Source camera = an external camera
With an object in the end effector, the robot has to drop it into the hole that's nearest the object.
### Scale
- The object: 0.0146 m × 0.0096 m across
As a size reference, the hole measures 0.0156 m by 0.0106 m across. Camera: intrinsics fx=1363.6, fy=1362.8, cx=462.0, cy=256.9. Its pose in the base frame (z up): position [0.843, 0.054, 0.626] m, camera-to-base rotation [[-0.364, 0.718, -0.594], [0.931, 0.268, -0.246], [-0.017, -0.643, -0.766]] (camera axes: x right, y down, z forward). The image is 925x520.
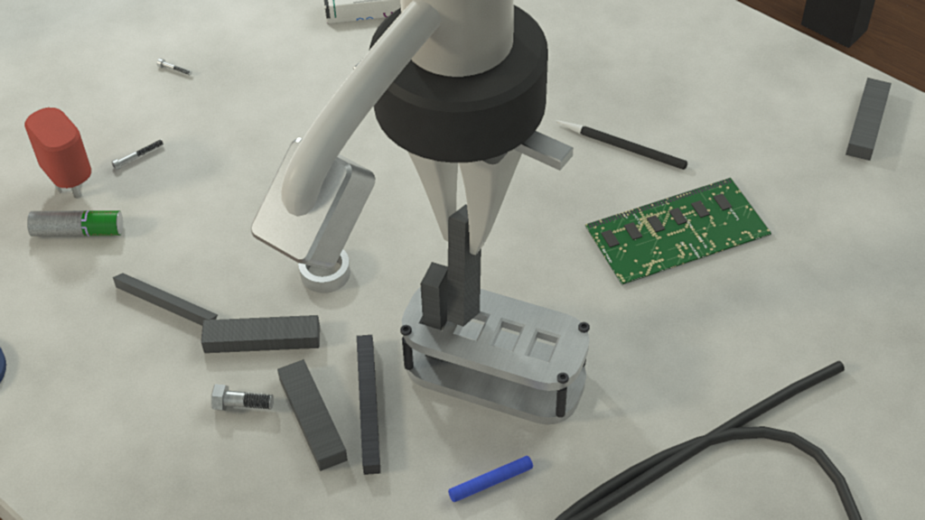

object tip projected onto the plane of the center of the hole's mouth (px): (463, 321)
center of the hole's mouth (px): (471, 324)
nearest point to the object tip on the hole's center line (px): (471, 319)
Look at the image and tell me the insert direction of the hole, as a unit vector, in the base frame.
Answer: [0.00, 0.00, -1.00]
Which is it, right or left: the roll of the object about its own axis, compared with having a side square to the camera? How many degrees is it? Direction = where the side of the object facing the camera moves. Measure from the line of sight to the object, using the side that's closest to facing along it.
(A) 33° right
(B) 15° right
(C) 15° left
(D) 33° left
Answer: D
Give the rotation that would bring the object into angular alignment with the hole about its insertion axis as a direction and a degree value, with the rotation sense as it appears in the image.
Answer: anticlockwise 12 deg
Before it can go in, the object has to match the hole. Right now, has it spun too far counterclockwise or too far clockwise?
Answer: clockwise
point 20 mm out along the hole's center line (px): (471, 298)
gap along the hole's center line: 3.7 mm
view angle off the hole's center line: 37°
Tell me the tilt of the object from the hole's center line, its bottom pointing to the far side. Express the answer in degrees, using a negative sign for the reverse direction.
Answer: -16
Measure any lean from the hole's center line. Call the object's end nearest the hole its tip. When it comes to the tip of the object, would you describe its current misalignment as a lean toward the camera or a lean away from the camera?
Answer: Toward
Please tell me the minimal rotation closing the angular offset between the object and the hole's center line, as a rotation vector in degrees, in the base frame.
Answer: [-4, 16, 0]
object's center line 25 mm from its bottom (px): (464, 275)
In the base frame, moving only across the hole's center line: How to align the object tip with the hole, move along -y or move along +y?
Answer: +y
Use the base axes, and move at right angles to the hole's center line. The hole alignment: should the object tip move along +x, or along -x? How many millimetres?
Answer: 0.1 mm -x
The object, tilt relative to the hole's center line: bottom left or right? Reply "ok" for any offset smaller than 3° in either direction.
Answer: ok
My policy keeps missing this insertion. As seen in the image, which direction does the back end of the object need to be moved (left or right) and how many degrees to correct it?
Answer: Left, 2 degrees
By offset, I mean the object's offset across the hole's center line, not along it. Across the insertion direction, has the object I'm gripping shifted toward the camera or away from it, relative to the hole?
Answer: It has shifted away from the camera.
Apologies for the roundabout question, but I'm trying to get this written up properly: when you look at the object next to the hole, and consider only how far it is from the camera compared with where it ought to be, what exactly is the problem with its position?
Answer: It's too far from the camera
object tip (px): (463, 317)
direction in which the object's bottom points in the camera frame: [-0.01, 0.83, 0.55]
